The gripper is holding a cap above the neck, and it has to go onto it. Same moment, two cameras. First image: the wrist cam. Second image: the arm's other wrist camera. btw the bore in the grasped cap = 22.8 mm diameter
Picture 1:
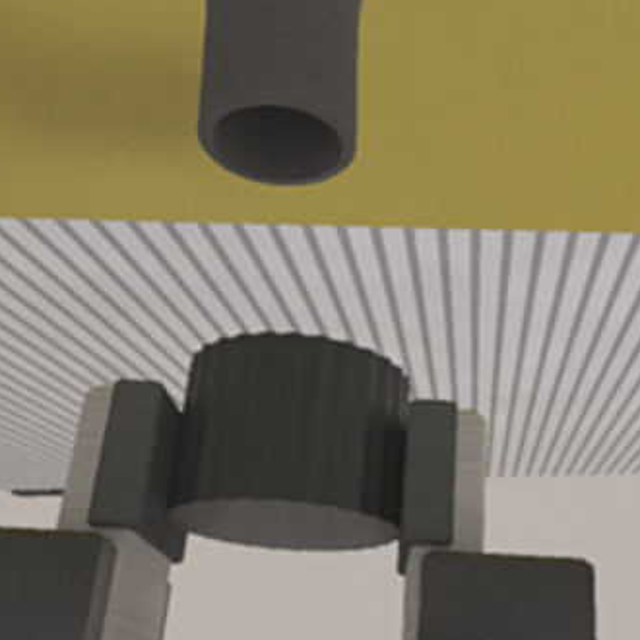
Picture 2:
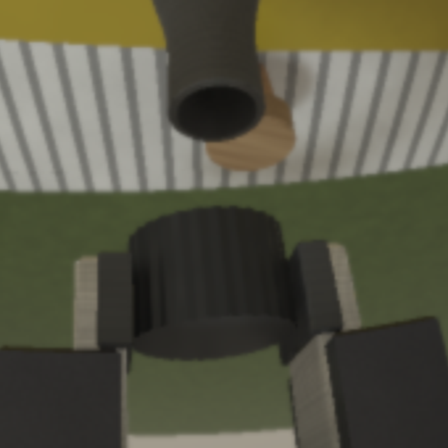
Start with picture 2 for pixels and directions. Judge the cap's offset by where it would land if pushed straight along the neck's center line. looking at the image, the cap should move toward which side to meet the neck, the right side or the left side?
the right side

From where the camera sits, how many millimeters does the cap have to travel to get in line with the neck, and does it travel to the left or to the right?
4 mm, to the right

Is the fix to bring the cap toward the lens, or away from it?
Away from the lens, 3 mm.

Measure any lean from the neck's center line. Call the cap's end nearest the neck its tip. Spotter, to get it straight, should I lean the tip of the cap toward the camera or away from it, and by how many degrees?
Away from the camera, 5°

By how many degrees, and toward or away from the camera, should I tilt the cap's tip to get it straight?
5 degrees, away from the camera.

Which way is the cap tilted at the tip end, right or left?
Left
